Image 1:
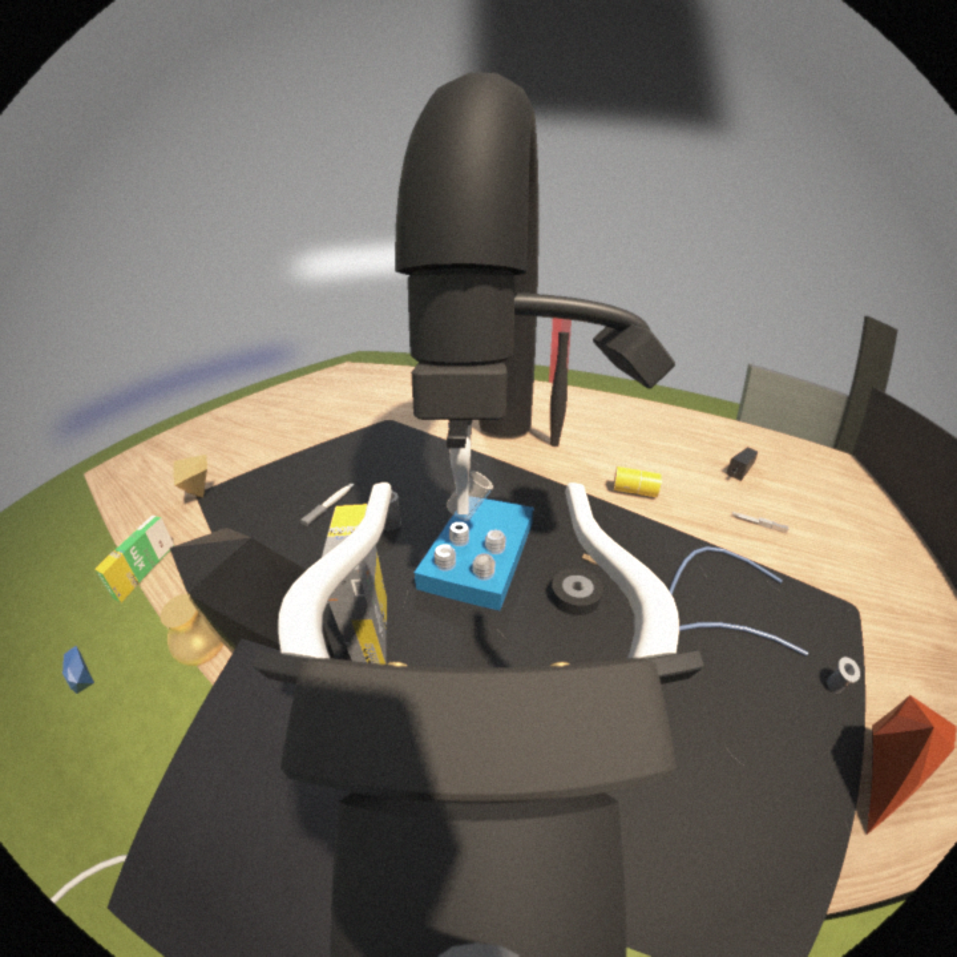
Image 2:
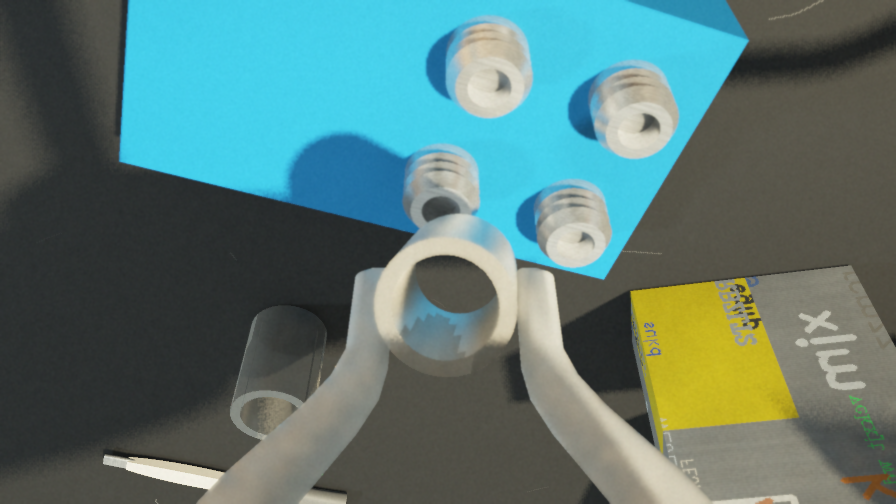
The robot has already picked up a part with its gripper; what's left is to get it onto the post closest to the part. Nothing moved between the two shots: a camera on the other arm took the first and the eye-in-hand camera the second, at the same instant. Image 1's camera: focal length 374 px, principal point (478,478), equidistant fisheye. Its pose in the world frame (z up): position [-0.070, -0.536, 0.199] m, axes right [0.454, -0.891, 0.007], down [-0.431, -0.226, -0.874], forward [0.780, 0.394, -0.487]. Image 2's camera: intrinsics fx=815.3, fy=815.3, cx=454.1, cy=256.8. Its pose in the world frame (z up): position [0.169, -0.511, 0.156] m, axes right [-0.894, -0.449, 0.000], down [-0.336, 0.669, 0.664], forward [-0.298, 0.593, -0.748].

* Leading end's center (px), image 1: (458,510)
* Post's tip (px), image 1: (459,527)
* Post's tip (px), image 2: (441,211)

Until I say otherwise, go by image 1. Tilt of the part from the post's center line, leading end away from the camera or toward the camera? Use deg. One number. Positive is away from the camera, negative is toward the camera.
-2.6

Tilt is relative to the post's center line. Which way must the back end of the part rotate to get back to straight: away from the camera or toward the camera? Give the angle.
Toward the camera, 2.6°
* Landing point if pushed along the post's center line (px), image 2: (458,210)
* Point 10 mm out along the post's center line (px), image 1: (458,516)
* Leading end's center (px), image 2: (459,271)

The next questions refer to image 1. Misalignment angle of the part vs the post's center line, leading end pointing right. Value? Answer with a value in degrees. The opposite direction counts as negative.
-32.2

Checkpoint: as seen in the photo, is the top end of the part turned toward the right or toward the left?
right
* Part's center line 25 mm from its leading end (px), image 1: (477,484)
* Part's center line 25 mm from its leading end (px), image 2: (447,301)
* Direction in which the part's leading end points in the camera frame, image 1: [-0.54, 0.77, 0.35]
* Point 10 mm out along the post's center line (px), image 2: (440,245)
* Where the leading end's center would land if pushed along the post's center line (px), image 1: (459,530)

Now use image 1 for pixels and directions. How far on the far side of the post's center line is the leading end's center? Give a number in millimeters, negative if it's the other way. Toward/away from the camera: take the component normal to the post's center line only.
-3
